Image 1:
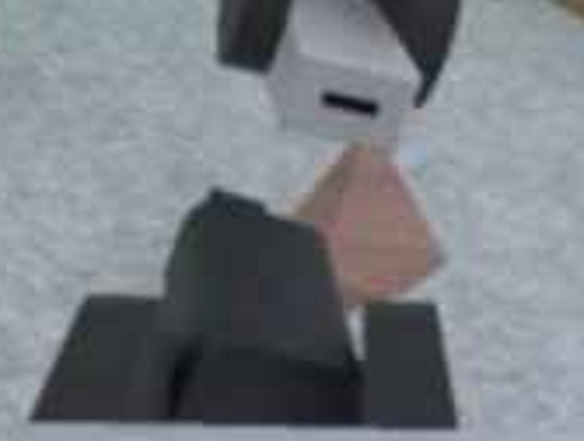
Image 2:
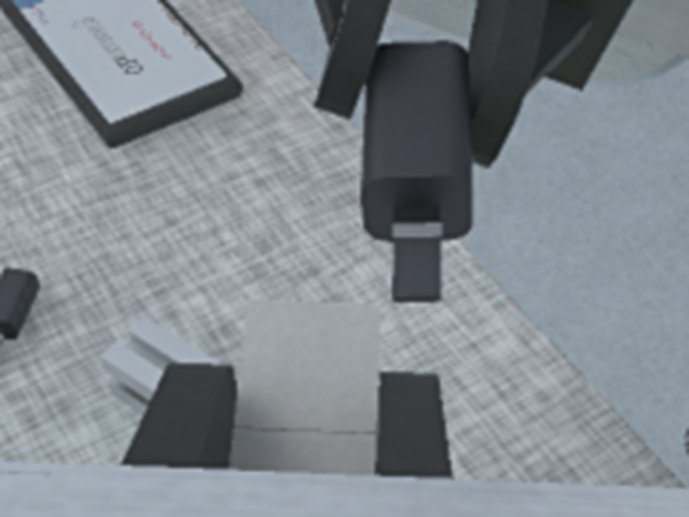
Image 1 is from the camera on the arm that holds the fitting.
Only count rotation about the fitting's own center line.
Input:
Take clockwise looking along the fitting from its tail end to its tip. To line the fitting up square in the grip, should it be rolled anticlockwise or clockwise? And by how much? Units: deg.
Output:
Anticlockwise, 20 degrees

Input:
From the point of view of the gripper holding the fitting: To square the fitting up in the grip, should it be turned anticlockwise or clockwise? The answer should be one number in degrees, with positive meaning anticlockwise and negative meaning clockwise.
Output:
20

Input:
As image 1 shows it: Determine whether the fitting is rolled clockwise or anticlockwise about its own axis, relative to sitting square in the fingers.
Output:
Clockwise

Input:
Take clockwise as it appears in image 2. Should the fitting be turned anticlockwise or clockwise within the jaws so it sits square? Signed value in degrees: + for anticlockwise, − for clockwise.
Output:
-20
